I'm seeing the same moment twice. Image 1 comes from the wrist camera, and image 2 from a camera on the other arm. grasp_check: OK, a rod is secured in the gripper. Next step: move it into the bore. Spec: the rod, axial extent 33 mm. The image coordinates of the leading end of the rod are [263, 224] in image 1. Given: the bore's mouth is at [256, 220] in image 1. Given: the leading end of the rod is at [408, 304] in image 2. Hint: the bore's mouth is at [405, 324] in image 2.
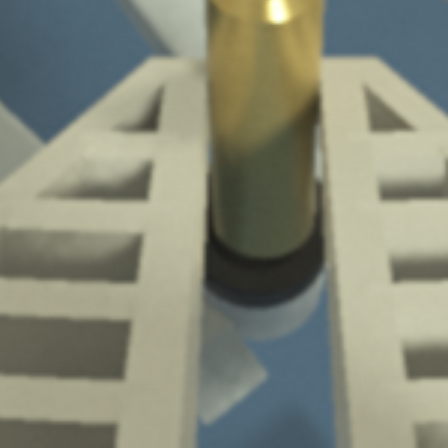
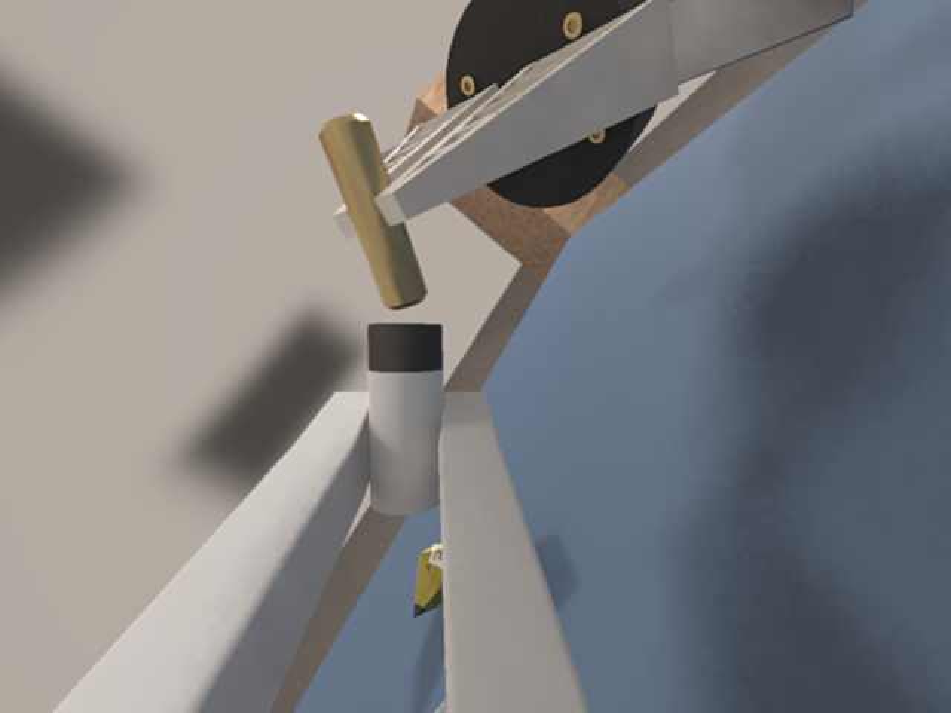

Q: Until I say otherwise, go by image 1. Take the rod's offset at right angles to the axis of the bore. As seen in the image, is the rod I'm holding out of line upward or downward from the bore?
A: downward
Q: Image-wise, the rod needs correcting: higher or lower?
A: Higher
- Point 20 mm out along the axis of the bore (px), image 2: [404, 223]
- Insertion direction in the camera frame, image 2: [0.00, 1.00, 0.06]
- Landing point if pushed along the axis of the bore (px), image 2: [408, 324]
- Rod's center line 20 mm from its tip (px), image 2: [371, 202]
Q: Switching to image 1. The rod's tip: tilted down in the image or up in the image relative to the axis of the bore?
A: Down
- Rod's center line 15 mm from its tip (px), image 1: [263, 122]
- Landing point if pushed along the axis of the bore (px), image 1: [263, 233]
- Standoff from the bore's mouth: 4.1 mm
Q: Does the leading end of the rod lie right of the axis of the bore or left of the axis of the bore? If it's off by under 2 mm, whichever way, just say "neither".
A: neither
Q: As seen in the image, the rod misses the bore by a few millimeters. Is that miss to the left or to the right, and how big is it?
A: To the right, 0.7 mm
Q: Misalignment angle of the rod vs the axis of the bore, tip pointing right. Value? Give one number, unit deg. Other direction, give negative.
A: 0
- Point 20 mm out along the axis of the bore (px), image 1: [254, 172]
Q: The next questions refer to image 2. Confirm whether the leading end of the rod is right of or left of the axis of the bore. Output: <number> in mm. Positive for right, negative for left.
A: 0.5
